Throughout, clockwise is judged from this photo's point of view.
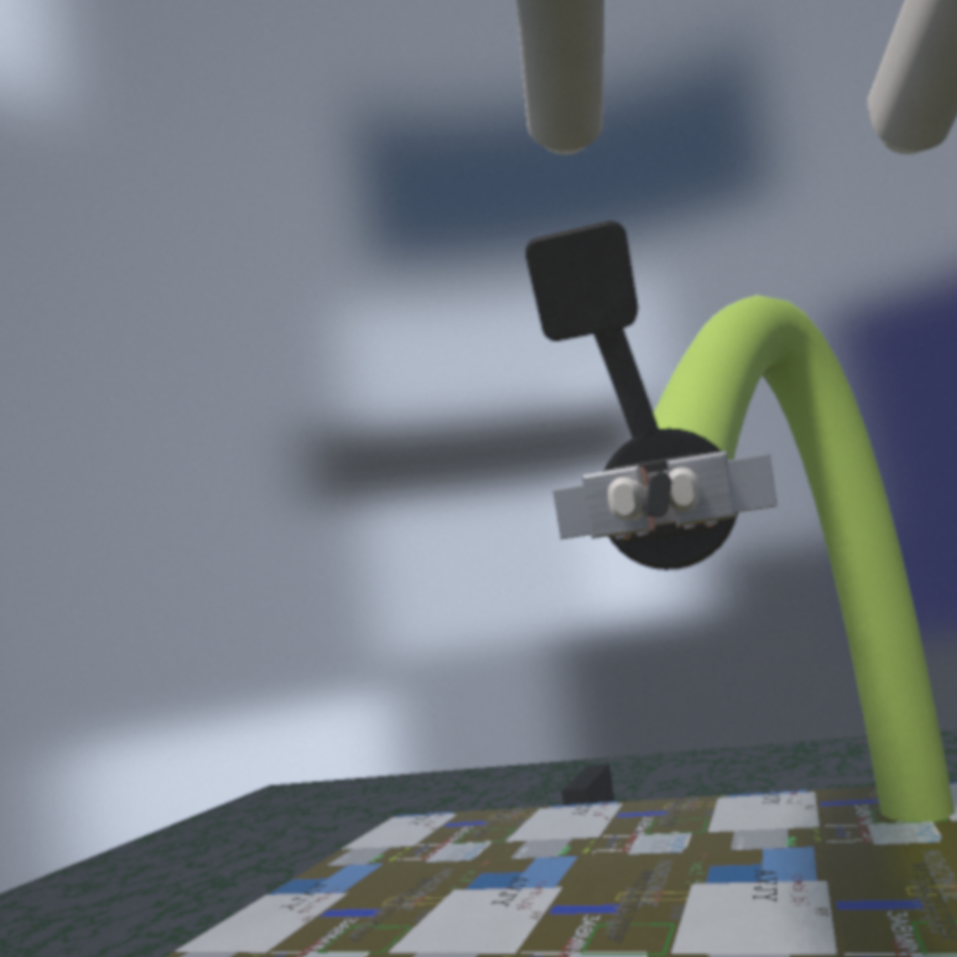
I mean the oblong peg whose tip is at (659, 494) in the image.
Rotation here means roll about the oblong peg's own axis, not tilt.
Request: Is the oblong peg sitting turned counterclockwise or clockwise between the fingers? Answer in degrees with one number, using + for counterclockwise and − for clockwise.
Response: -16.3
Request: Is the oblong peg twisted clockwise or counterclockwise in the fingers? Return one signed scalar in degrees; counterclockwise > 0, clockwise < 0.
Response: -16.3
